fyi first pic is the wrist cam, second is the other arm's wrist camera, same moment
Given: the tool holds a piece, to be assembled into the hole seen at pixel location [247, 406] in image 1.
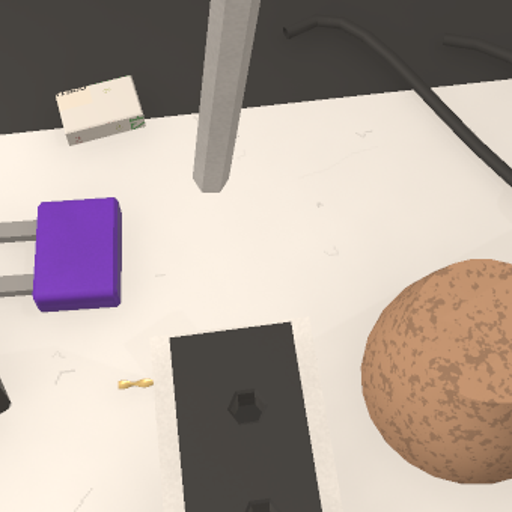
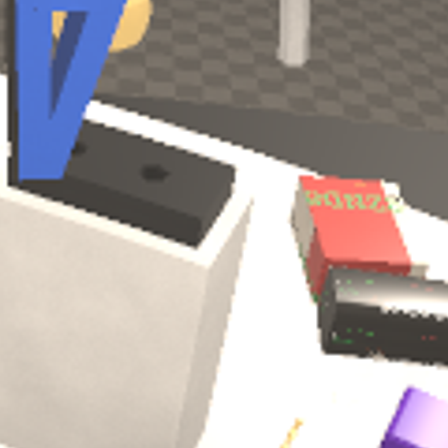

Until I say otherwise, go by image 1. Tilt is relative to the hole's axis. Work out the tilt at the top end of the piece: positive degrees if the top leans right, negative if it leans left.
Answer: +6.8°
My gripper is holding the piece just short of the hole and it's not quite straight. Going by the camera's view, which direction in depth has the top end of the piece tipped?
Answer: Toward the camera
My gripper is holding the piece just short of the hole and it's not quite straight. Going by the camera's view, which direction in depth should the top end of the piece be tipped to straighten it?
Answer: Away from the camera
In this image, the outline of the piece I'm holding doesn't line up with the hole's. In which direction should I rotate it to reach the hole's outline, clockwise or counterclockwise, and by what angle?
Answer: Counterclockwise, 5.8°.
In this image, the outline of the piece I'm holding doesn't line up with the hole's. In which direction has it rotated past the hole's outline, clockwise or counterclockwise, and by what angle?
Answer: Clockwise, 5.8°.
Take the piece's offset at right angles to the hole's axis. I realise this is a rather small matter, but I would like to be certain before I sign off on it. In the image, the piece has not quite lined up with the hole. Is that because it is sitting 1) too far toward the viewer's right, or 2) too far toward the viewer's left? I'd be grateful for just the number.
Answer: 2
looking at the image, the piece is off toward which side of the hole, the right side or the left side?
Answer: the left side
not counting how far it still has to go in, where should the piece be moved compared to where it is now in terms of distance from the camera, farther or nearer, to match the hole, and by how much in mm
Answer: nearer, 29.8 mm
